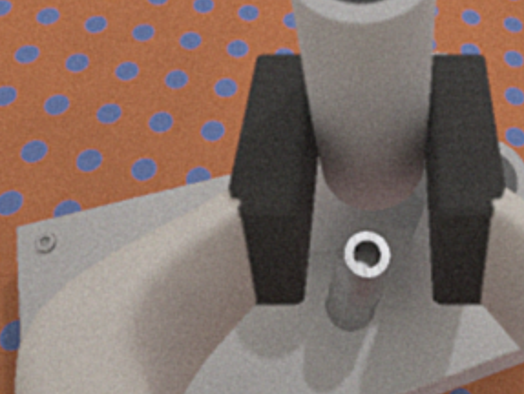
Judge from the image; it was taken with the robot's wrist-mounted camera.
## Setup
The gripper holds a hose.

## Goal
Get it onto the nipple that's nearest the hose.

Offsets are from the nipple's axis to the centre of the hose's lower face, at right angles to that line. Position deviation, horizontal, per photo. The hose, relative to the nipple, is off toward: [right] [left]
Left
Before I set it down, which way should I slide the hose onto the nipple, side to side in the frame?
Right
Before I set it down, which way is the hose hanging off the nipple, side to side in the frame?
Left
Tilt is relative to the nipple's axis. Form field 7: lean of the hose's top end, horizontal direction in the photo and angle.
Left, 7.9°
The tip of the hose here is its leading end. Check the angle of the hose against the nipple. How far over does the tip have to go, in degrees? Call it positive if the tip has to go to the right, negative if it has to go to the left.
-7.9°
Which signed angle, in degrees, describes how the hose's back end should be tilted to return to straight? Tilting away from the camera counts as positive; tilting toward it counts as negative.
+5.8°
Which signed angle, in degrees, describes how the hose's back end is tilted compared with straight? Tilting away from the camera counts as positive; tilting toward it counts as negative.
-5.8°
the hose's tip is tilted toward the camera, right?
no
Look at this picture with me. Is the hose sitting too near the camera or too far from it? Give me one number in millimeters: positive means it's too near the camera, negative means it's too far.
+1 mm
